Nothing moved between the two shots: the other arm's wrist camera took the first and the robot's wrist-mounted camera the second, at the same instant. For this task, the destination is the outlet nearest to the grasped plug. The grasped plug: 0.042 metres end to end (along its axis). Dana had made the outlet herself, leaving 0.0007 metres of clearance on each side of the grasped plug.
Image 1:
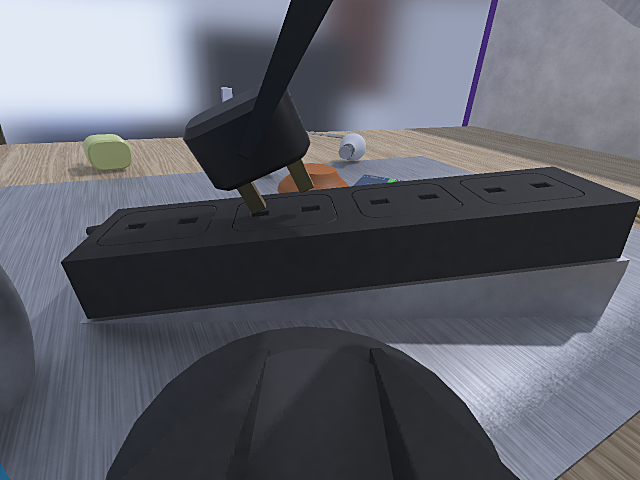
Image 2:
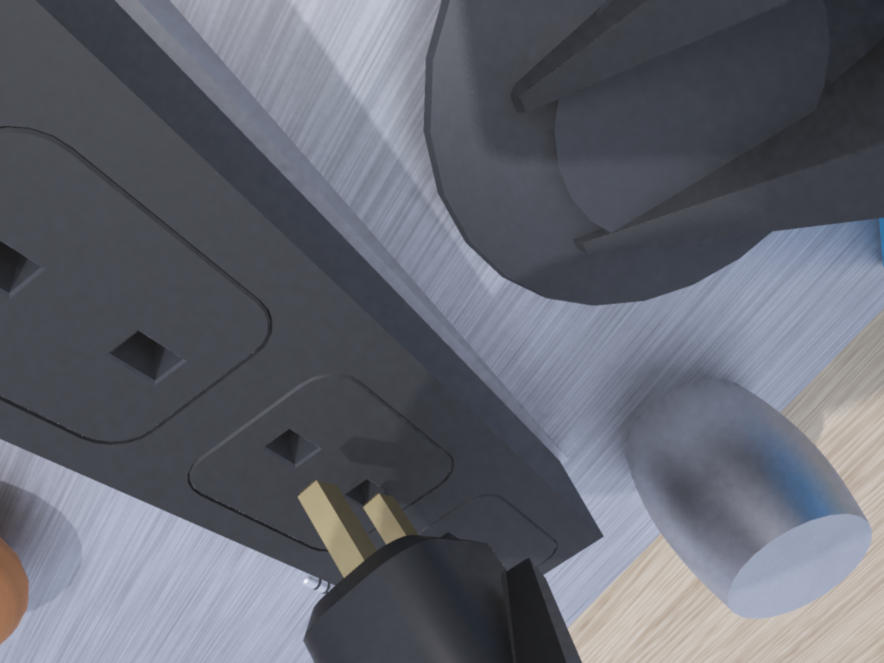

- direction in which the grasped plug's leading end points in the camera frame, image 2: [-0.56, -0.68, 0.47]
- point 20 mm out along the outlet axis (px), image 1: x=279, y=165
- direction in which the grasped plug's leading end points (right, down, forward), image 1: [0.38, 0.74, 0.56]
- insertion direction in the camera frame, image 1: [0.07, 0.89, 0.46]
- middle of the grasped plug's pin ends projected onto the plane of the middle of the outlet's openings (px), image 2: x=342, y=467
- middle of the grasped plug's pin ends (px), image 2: x=349, y=494
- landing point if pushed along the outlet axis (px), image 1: x=284, y=212
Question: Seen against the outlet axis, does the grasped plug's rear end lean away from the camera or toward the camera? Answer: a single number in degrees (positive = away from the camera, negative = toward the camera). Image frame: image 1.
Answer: -7
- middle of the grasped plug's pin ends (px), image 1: x=283, y=199
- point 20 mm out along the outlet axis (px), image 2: x=356, y=570
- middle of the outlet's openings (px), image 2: x=332, y=473
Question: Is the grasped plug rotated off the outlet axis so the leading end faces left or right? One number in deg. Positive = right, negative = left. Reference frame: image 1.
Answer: 20
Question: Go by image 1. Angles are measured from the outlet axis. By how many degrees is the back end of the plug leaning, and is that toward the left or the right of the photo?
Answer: 20°, toward the left.
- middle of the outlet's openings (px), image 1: x=285, y=210
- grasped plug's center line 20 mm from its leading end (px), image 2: x=410, y=593
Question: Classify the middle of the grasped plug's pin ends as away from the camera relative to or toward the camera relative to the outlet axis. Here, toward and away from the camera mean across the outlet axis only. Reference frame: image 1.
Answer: toward
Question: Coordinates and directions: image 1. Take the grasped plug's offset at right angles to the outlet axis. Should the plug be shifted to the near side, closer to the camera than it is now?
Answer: No
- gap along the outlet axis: 6 mm
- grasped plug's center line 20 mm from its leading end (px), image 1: x=260, y=158
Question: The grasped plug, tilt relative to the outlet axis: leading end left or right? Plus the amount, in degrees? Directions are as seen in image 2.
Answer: left, 16 deg
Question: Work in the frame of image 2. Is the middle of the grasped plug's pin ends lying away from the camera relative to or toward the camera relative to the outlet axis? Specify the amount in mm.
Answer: toward, 1 mm
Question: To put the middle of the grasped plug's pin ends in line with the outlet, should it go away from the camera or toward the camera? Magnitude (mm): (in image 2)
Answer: away, 1 mm
